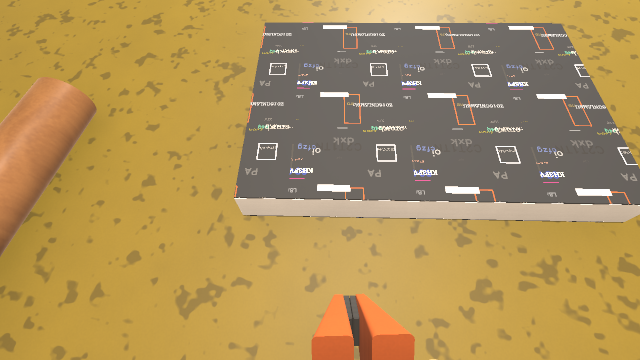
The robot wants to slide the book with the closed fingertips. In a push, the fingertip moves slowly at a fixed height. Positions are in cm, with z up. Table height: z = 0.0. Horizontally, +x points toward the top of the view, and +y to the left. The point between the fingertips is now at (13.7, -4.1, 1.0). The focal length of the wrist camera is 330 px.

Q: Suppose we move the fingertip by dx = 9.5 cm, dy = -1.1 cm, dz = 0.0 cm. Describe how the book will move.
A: It slides, and turns clockwise by about 15° (seen from above).

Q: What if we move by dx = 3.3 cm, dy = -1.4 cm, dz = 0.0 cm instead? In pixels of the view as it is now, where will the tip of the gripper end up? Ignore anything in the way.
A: (376, 231)

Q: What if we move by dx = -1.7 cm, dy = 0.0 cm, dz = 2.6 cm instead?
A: (356, 351)

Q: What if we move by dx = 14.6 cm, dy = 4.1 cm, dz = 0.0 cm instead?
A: (273, 61)
